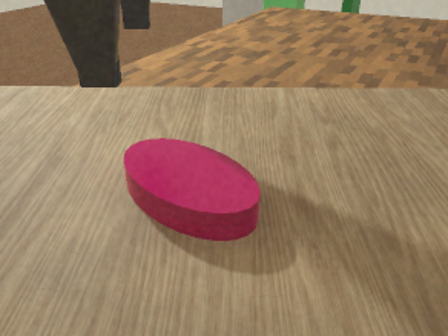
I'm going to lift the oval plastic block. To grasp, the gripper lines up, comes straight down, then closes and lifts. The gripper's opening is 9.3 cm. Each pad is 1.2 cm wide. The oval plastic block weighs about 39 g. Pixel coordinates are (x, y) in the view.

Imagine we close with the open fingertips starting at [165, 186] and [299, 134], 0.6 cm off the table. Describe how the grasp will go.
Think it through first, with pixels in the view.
Way in: a finger hits the oval plastic block at [156, 167].
Answer: A finger hits the oval plastic block on the way in.
